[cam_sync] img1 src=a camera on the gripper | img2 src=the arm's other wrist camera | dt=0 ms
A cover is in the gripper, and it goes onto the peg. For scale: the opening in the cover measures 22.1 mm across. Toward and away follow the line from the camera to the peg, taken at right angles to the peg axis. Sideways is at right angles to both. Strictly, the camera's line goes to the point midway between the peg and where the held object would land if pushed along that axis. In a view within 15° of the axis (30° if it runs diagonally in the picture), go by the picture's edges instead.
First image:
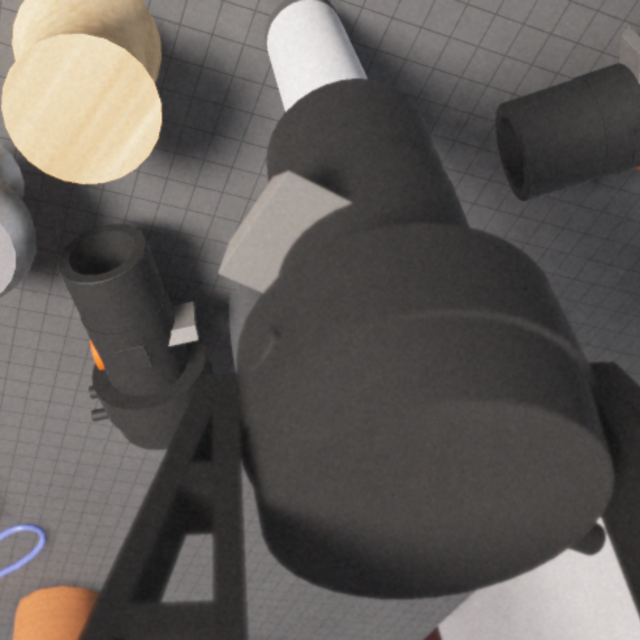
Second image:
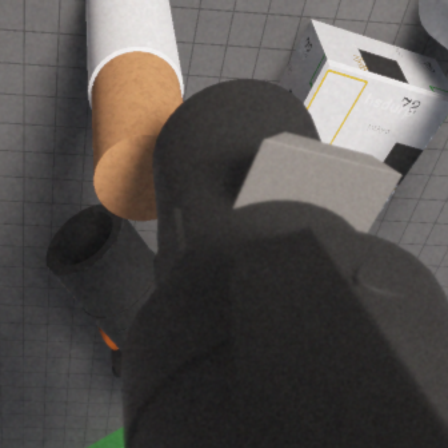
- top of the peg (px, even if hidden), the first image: [365, 201]
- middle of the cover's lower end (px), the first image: [346, 156]
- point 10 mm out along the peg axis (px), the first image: [375, 229]
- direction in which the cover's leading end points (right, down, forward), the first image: [-0.01, -0.73, 0.68]
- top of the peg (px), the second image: [144, 180]
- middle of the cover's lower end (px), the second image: [234, 159]
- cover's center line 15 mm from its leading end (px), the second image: [245, 205]
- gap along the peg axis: 11.7 mm
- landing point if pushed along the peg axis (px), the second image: [226, 123]
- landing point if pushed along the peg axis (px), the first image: [335, 125]
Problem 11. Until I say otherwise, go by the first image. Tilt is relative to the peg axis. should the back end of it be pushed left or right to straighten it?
right
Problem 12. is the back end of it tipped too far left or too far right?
left
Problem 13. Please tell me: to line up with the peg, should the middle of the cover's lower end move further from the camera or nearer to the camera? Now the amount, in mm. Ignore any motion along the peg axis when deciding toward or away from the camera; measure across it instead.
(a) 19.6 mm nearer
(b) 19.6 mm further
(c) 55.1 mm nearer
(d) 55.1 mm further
b
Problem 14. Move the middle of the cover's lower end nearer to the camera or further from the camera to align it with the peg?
further
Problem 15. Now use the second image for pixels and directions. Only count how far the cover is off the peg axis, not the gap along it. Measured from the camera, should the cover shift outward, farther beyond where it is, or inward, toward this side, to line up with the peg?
Outward
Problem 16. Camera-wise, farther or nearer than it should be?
Nearer
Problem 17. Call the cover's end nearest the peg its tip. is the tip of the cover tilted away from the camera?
yes
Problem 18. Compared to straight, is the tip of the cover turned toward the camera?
No
